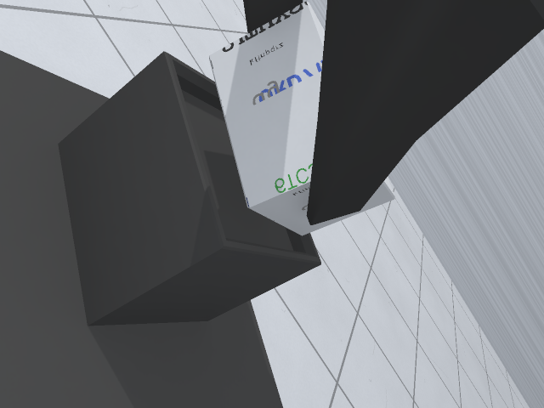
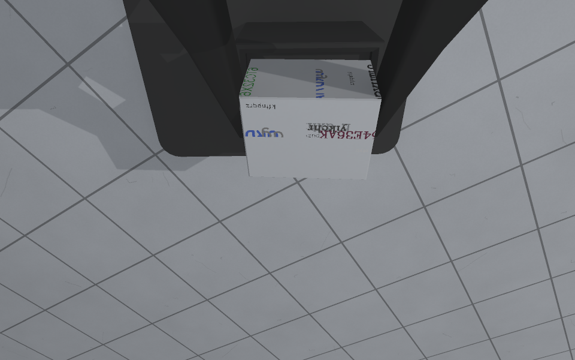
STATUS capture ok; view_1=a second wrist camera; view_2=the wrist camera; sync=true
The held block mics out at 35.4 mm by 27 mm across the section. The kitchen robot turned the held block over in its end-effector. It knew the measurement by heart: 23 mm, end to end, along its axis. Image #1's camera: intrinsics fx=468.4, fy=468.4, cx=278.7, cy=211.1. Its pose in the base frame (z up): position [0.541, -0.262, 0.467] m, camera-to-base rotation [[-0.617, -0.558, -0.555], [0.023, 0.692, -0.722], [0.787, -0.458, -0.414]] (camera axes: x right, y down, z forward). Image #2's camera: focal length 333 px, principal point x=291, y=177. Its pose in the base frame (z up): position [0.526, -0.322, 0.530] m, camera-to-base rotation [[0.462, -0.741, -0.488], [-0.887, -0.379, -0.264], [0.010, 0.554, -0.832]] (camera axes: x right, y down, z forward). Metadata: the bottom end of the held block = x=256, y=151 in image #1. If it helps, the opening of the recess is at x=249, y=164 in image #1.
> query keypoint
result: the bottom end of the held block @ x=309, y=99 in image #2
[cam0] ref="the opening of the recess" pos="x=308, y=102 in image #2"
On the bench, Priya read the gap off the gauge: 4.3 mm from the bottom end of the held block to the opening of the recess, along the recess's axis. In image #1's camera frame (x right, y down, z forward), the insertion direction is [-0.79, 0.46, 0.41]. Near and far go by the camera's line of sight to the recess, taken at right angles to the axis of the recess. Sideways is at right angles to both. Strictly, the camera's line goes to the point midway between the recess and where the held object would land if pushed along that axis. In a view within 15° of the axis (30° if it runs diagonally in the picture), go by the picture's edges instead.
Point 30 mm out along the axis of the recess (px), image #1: x=361, y=90
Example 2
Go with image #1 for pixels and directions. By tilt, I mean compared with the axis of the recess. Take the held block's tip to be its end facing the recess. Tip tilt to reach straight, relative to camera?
6° away from the camera.
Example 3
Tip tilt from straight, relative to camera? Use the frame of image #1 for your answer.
6° toward the camera.
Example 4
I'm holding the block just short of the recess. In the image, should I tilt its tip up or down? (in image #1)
Down
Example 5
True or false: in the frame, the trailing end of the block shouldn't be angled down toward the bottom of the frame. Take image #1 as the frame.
True
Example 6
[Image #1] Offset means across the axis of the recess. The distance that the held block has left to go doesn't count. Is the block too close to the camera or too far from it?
Too close
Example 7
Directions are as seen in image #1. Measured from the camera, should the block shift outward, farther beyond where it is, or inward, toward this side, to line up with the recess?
Outward
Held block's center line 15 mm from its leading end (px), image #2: x=308, y=125
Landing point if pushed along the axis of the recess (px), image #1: x=242, y=161
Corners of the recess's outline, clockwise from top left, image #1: x=179, y=68, x=262, y=117, x=311, y=250, x=229, y=233
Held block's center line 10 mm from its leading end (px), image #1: x=297, y=132
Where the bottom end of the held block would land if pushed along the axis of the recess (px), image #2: x=308, y=94
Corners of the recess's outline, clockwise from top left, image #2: x=244, y=54, x=373, y=53, x=362, y=143, x=252, y=144
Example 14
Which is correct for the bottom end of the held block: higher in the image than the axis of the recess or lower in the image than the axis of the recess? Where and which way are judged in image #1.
Higher
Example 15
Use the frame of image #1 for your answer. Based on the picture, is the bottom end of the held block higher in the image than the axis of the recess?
Yes
